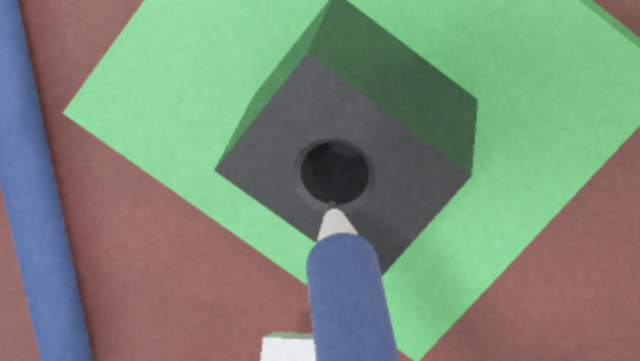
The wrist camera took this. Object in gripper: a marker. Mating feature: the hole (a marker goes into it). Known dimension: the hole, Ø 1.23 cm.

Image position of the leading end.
[331, 203]
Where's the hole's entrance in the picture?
[333, 176]
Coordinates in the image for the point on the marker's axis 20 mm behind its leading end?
[340, 259]
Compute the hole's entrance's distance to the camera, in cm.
22.8 cm
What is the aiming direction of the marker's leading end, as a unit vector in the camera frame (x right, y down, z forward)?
[-0.14, -0.37, 0.92]
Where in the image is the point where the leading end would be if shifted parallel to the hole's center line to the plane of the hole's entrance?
[338, 183]
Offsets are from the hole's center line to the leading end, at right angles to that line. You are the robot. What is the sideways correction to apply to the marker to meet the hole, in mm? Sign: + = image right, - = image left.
-1 mm
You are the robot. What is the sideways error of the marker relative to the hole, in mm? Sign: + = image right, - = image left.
+1 mm
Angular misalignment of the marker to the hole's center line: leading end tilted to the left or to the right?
left
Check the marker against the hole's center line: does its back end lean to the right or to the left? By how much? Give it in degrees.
11.2° right
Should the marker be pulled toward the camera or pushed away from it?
pulled
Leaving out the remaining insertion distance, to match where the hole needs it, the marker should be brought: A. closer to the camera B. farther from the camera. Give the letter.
A
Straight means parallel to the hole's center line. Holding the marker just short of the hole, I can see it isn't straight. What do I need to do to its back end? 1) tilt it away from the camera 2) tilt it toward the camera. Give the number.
1
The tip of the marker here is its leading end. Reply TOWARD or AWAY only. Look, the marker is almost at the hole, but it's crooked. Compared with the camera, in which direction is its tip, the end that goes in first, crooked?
AWAY
